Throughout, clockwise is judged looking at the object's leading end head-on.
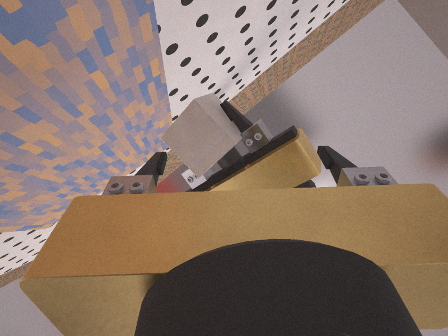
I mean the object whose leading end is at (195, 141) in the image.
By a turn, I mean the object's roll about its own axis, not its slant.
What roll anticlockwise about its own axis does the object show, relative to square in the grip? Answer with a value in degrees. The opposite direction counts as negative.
+9
